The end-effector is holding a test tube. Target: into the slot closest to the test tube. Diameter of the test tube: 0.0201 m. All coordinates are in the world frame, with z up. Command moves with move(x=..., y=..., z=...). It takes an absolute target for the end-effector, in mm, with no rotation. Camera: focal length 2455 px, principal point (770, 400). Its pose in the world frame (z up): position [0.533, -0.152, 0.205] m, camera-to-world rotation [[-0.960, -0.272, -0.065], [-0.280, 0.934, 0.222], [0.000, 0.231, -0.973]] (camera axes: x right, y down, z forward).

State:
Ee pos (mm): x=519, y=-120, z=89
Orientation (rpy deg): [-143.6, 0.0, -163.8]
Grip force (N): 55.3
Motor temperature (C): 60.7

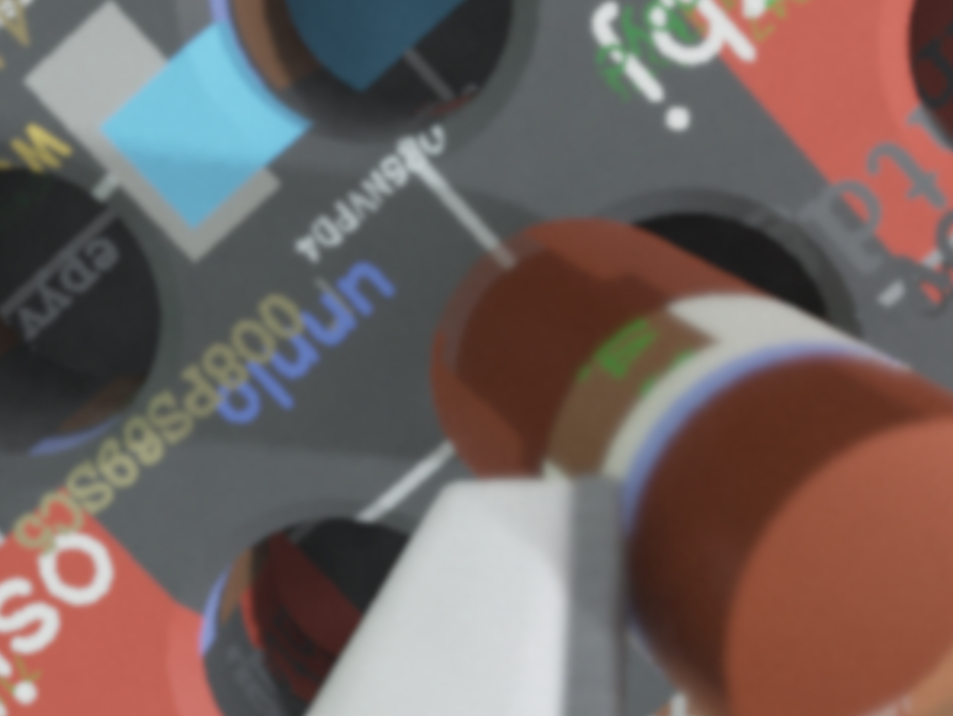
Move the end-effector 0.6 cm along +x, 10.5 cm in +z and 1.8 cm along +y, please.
move(x=525, y=-102, z=194)

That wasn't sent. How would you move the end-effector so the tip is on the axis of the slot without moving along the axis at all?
move(x=511, y=-120, z=89)

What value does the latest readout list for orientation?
[-143.6, 0.0, -163.8]
